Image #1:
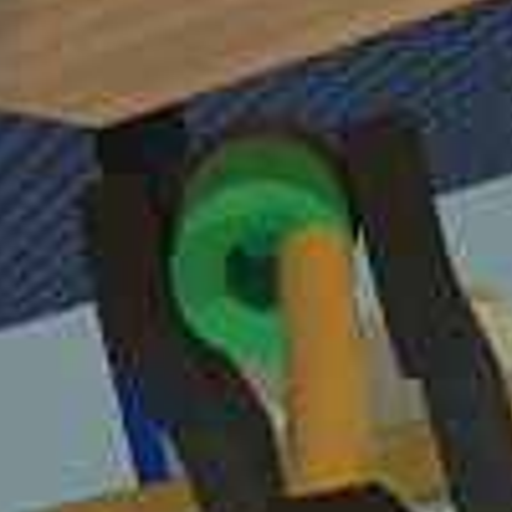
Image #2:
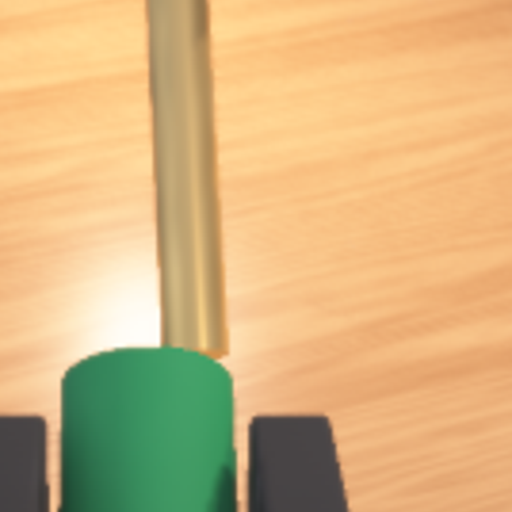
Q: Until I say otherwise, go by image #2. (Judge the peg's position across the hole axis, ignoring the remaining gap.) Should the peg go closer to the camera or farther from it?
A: Closer

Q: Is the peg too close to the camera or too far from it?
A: Too far

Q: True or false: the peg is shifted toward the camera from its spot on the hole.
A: False

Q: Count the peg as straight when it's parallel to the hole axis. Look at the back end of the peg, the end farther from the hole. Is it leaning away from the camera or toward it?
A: Toward it

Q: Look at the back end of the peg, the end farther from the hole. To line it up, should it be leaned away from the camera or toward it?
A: Away

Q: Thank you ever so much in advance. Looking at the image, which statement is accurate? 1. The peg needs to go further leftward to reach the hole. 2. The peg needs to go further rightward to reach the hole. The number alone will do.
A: 1

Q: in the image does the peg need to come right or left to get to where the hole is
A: left

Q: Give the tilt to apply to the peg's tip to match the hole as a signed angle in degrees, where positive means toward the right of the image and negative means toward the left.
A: -2°

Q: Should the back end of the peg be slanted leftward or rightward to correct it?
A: It should be slanted rightward.

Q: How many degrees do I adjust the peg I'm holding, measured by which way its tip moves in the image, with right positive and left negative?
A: -2°
